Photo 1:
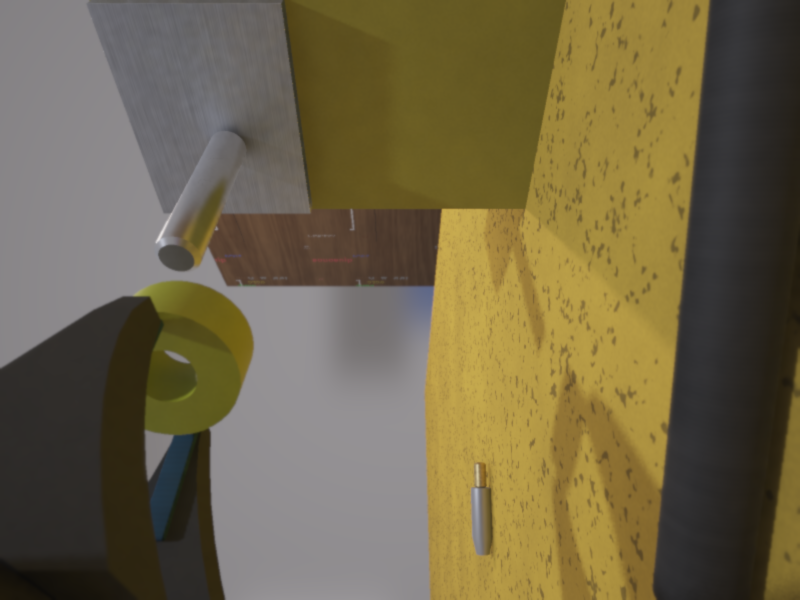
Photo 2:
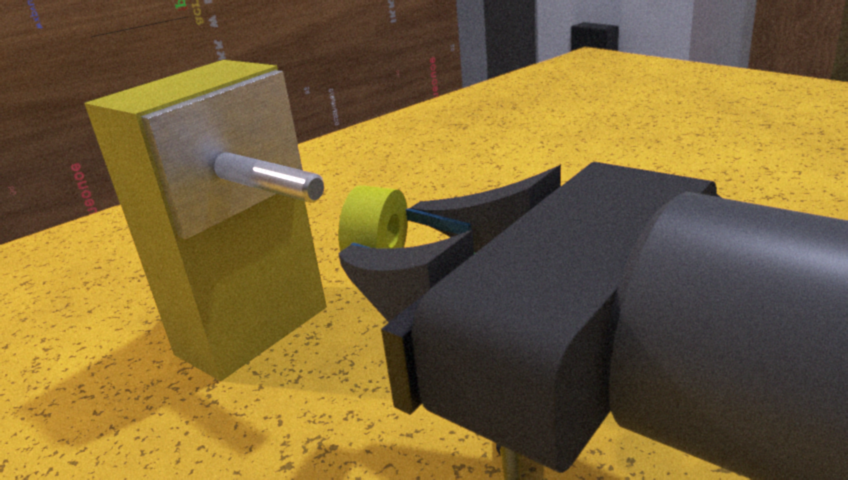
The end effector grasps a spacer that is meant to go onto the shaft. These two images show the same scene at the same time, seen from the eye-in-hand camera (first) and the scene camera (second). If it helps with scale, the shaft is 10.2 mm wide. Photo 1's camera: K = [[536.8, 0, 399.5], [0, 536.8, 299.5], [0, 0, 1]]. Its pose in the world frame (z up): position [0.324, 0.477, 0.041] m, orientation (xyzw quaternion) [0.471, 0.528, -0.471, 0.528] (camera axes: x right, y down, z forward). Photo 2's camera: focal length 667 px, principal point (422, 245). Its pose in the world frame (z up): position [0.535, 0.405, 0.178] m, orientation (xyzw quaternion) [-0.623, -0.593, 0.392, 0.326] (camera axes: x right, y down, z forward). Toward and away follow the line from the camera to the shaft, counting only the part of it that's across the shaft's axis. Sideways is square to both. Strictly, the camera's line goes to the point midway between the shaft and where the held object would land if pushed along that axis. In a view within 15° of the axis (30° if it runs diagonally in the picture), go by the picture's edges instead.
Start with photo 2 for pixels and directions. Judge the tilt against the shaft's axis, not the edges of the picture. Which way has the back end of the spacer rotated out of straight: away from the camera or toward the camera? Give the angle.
Away from the camera, 17°
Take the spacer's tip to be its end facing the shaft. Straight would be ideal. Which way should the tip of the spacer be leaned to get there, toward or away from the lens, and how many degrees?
Away from the lens, 17°
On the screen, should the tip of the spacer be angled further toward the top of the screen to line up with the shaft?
Yes
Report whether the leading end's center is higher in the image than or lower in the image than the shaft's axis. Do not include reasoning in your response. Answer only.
lower
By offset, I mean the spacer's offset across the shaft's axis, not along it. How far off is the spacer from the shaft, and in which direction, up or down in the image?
8.1 mm down
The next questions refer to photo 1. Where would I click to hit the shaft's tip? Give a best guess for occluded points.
(176, 258)
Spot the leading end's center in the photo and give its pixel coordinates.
(187, 339)
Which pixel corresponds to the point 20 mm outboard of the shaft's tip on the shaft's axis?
(145, 324)
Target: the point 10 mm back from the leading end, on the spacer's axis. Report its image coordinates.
(170, 367)
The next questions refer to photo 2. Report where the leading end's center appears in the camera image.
(356, 225)
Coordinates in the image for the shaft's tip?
(315, 189)
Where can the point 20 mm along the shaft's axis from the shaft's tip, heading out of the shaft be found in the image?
(359, 200)
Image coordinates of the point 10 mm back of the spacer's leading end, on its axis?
(384, 229)
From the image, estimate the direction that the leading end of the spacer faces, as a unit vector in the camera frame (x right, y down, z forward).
[-0.94, -0.13, 0.32]
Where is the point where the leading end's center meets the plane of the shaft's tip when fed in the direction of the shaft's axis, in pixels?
(311, 212)
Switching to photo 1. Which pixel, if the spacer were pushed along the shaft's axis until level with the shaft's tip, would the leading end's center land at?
(213, 271)
